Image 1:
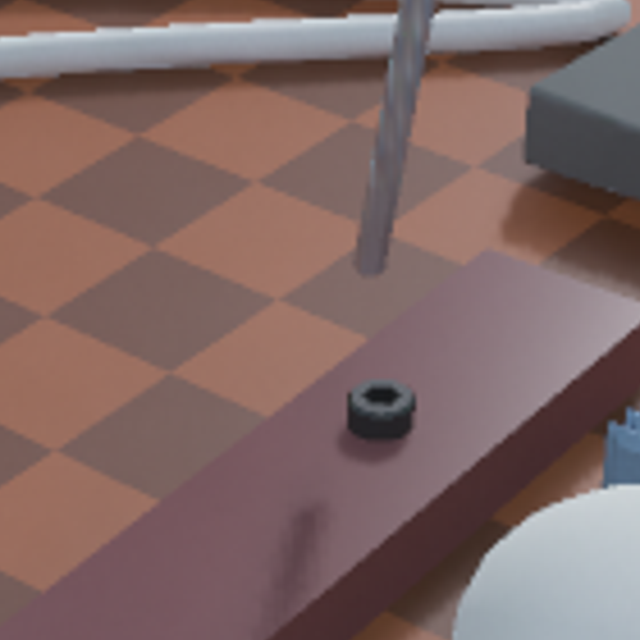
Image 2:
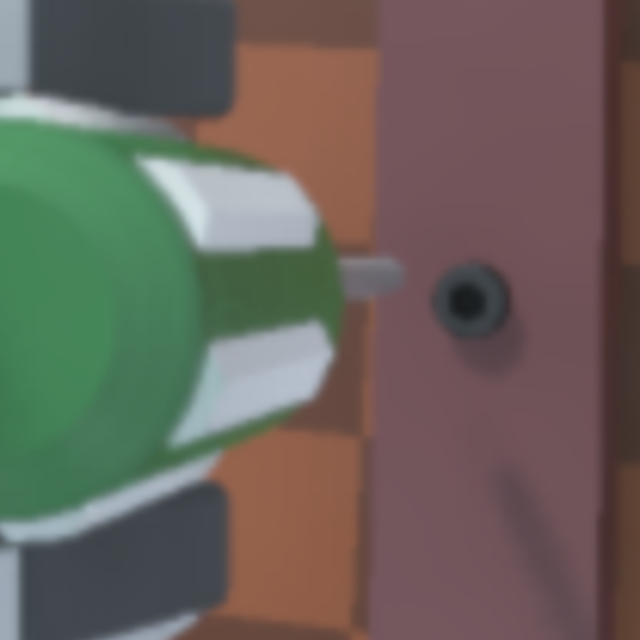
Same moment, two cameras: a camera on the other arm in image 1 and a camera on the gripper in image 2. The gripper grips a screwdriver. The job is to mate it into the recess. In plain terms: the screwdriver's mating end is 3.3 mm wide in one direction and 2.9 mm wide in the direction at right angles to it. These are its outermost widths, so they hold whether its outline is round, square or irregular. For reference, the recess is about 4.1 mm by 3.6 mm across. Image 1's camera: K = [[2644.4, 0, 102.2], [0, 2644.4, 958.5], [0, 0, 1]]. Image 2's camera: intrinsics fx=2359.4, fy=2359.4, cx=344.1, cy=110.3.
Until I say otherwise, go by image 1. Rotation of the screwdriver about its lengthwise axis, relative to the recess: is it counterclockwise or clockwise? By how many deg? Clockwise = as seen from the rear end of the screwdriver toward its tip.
Can't tell exactly from this view: somewhere between 5° clockwise and 35° counterclockwise. I'd look again from closer, or from another side.
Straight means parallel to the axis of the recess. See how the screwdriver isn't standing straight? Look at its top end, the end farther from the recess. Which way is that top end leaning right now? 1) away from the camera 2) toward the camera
2
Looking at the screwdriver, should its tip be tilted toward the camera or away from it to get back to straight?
toward
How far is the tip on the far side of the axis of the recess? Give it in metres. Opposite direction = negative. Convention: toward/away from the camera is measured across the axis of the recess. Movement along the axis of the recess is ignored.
0.005
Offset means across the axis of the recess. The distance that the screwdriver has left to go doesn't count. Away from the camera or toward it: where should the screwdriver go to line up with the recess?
Toward it
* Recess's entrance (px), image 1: (381, 395)
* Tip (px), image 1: (368, 269)
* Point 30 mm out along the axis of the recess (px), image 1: (390, 125)
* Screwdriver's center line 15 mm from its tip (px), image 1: (392, 137)
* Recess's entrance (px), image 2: (466, 301)
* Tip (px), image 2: (387, 275)
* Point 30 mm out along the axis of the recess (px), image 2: (369, 324)
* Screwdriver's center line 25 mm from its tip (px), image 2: (337, 281)
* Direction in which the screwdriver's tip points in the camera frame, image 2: [0.18, 0.05, 0.98]
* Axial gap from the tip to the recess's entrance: 0.012 m
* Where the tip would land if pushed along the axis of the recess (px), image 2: (424, 269)
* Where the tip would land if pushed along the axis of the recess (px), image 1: (365, 369)
